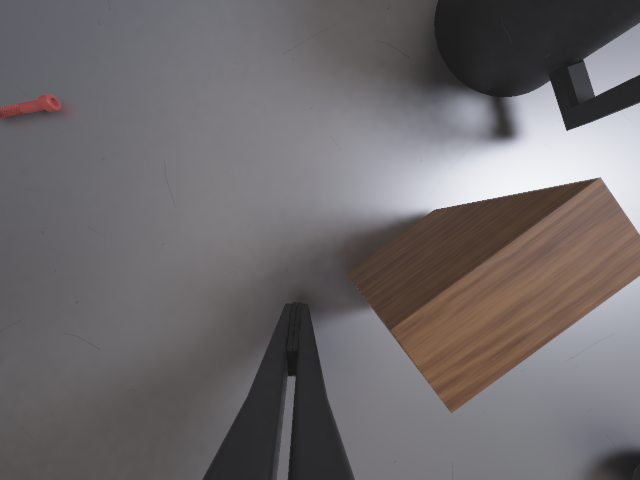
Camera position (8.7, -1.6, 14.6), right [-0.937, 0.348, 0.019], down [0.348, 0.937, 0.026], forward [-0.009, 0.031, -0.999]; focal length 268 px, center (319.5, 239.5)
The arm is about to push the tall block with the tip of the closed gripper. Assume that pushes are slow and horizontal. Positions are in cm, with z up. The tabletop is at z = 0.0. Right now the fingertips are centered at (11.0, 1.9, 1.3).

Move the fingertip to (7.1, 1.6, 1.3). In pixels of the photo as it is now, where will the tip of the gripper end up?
(367, 282)

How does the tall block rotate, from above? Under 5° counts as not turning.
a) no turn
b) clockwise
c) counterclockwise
a
